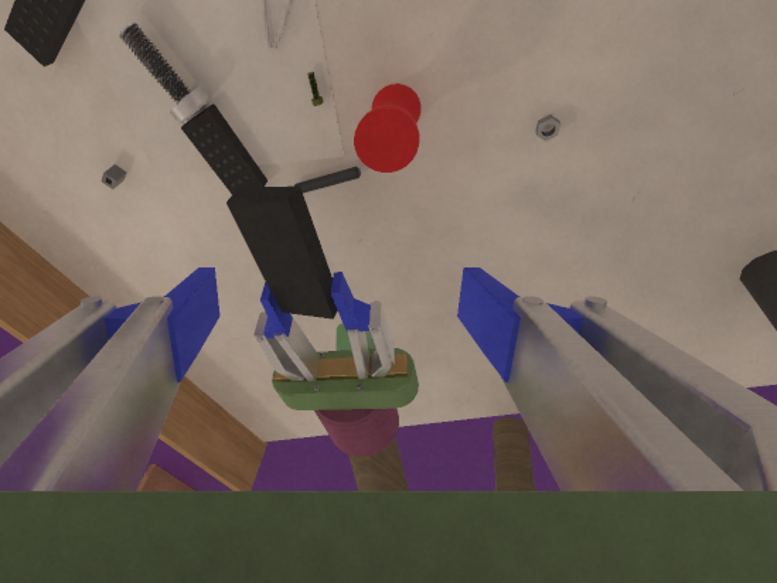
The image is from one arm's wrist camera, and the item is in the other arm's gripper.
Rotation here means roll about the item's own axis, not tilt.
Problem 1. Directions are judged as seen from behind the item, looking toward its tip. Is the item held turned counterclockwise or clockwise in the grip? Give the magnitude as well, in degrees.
15.2° counterclockwise
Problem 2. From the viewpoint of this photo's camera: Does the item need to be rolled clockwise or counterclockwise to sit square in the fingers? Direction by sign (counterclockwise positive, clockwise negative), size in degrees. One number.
+15.2
